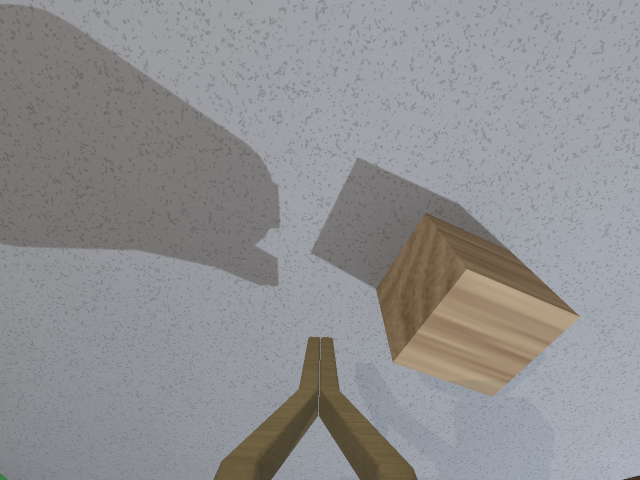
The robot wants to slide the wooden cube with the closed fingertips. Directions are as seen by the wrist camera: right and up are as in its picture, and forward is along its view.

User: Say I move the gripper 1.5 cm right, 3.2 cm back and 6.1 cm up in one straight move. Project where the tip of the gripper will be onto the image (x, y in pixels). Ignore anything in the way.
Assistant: (370, 191)

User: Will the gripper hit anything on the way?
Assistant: No.
